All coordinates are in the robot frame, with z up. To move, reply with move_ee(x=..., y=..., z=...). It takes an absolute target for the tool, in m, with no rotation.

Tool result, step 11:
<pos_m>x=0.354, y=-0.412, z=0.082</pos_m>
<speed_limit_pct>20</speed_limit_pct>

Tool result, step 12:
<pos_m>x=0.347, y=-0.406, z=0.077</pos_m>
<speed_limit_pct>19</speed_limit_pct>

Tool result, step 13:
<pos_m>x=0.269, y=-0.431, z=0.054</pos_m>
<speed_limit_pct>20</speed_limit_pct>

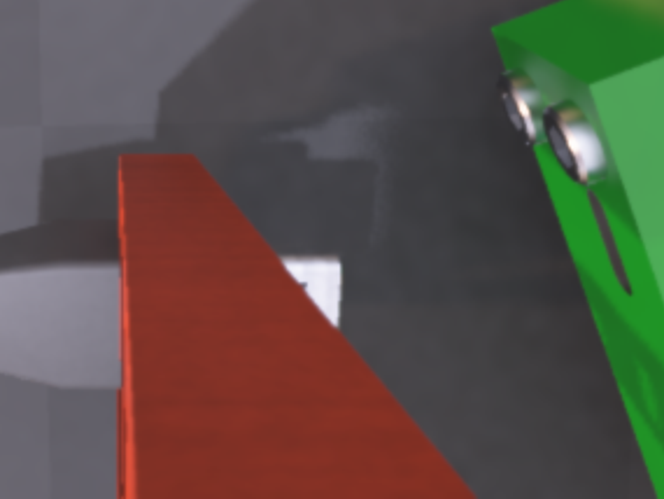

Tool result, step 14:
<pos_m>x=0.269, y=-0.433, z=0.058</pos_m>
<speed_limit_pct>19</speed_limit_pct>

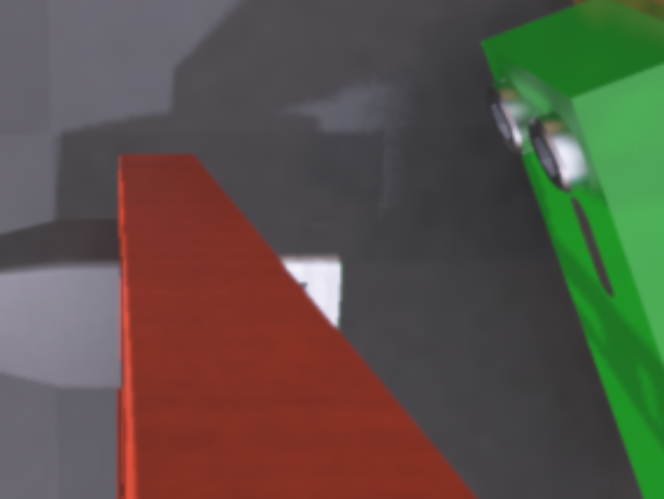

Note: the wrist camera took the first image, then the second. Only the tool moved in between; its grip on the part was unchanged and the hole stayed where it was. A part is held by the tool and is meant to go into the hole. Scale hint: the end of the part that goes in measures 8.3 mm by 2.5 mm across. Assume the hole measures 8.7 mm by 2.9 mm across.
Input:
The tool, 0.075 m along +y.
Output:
move_ee(x=0.269, y=-0.358, z=0.058)
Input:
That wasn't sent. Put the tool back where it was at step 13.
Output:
move_ee(x=0.269, y=-0.431, z=0.054)
